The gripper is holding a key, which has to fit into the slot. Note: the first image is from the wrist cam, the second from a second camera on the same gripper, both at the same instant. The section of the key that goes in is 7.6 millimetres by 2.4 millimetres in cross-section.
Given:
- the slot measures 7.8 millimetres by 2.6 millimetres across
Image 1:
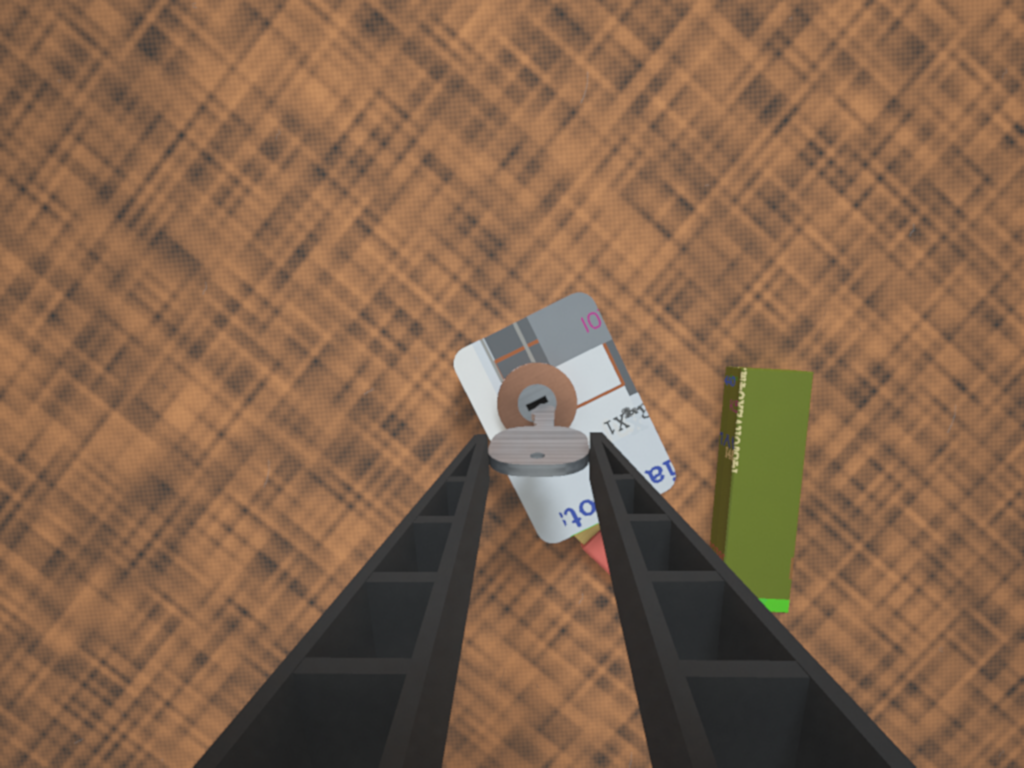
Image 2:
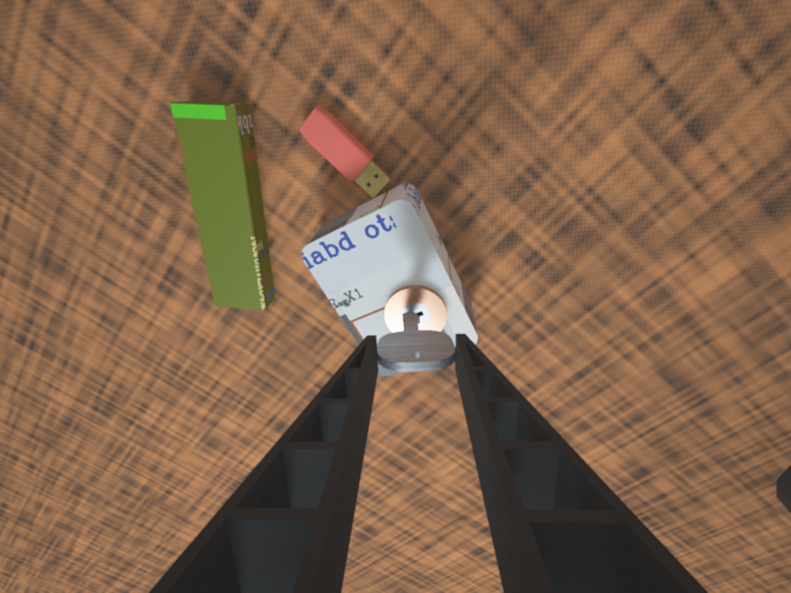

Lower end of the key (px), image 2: [410, 313]
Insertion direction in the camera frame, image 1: [0.00, -0.09, 1.00]
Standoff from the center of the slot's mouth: 0.5 mm
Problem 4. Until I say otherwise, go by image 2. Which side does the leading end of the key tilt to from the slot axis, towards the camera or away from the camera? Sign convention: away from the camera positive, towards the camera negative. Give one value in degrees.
11
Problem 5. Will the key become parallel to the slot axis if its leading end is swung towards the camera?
Yes
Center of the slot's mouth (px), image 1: [537, 403]
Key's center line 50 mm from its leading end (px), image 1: [536, 469]
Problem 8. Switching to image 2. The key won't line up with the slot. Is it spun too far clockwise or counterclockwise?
It's spun 24° too far clockwise.
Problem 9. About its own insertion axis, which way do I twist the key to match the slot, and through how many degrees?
Counterclockwise, through 24 degrees.
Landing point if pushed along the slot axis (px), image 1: [543, 407]
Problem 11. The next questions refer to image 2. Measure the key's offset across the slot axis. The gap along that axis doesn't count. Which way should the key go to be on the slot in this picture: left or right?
right
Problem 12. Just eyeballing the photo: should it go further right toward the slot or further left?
It should go further right.
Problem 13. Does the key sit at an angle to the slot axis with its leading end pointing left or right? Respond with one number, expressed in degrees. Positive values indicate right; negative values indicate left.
-5
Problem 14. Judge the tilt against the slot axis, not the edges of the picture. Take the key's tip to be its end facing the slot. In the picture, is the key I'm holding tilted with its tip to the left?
Yes
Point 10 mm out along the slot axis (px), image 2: [414, 327]
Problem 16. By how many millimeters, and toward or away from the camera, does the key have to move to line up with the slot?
1.2 mm away from the camera.
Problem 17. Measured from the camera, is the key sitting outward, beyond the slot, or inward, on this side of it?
Inward
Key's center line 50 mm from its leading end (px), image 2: [418, 365]
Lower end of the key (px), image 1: [543, 407]
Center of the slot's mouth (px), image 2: [415, 315]
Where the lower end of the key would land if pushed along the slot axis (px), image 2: [410, 313]
